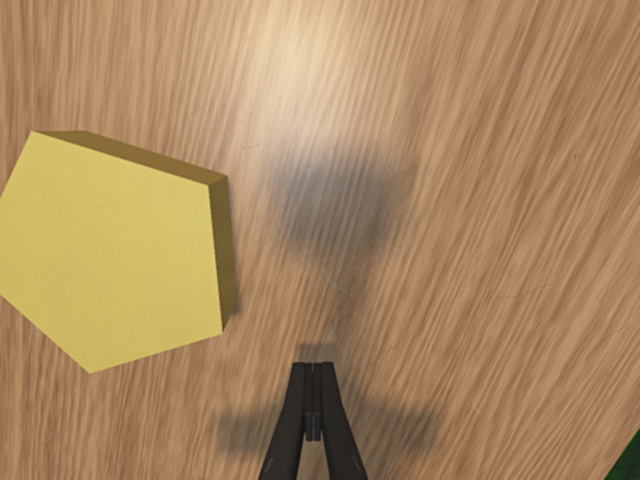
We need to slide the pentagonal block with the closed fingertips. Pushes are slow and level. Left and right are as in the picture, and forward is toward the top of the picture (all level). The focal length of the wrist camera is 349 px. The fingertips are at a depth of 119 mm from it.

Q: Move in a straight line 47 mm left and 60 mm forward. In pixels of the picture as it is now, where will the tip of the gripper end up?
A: (149, 203)

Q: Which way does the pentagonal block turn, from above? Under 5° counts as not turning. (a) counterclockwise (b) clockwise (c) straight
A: a

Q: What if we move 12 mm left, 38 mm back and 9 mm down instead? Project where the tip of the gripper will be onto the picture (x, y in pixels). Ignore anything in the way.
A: (284, 440)

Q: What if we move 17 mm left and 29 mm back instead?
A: (268, 443)

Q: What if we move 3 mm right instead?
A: (321, 375)
